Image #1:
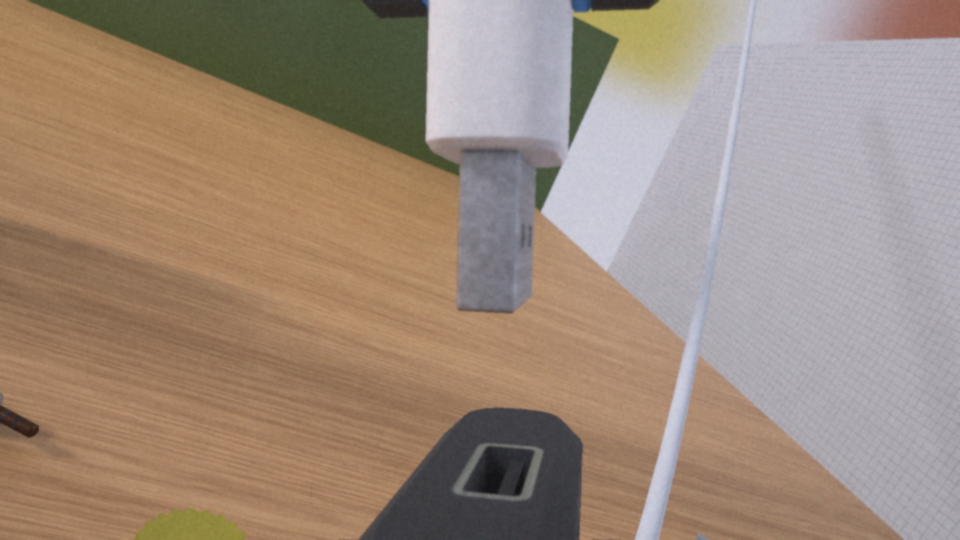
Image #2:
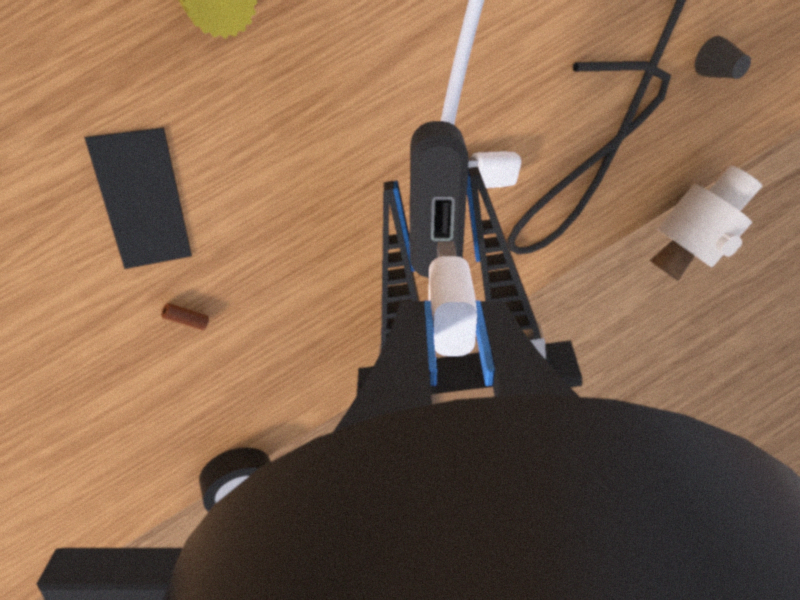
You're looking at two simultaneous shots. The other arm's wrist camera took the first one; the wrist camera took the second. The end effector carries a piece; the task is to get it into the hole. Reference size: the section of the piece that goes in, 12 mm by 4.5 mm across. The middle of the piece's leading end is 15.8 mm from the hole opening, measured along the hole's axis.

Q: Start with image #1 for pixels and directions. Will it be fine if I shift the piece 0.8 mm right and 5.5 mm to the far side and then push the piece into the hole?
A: Yes. It's already straight, so go ahead.

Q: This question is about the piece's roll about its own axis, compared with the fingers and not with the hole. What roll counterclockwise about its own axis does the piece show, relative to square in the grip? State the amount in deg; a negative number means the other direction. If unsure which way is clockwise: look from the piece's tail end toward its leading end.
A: 0.0
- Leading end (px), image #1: (497, 304)
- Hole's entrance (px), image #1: (501, 469)
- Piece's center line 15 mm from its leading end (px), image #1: (502, 121)
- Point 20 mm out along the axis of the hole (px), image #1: (508, 252)
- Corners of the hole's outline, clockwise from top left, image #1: (486, 445), (535, 450), (520, 497), (460, 491)
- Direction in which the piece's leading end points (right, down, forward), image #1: [-0.03, 1.00, 0.06]
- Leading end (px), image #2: (445, 260)
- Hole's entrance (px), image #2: (442, 219)
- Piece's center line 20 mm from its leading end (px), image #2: (450, 298)
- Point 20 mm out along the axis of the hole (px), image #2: (447, 249)
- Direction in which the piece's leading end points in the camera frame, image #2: [0.00, -0.53, 0.85]
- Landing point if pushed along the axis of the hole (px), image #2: (441, 236)
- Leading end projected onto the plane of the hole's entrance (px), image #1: (491, 491)
